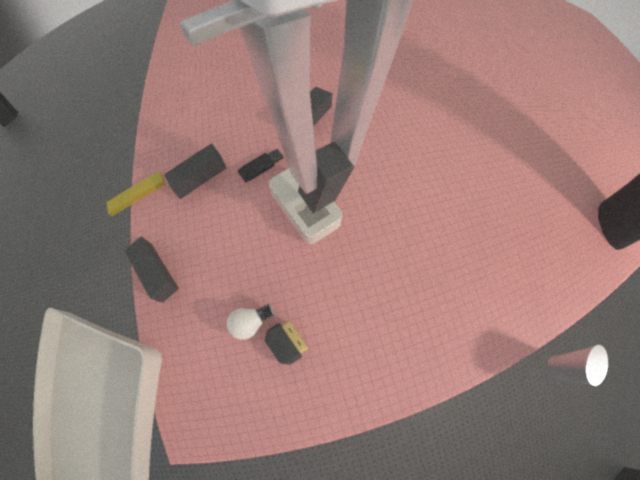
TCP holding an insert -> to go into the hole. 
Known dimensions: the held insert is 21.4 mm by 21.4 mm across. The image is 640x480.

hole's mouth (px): [311, 210]
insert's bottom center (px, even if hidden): [316, 196]
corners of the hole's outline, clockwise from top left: [293, 208], [315, 194], [330, 213], [308, 228]
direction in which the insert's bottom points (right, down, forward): [-0.17, 0.26, 0.95]
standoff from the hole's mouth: 16.9 mm
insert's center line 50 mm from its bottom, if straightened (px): [316, 158]
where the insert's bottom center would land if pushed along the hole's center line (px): [316, 206]
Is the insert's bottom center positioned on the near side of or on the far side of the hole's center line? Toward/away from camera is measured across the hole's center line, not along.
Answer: far side
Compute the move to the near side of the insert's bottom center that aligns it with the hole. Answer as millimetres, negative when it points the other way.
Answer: 4.1
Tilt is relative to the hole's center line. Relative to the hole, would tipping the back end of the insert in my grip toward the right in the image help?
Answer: No
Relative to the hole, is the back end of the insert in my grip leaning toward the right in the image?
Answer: Yes
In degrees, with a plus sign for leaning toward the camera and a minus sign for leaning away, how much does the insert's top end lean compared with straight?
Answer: +5°
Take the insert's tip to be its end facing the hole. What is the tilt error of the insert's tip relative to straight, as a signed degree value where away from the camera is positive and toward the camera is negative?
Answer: +5°
